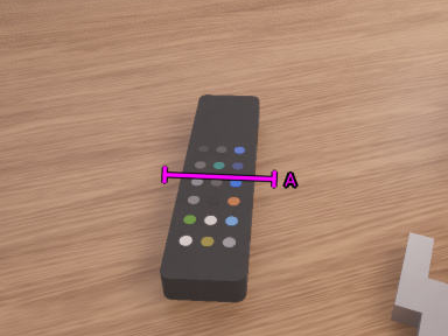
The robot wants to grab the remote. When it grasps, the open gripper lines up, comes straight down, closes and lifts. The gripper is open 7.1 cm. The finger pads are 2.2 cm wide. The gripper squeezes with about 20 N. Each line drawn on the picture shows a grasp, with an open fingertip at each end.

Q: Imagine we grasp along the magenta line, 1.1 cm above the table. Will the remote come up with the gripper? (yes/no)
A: yes
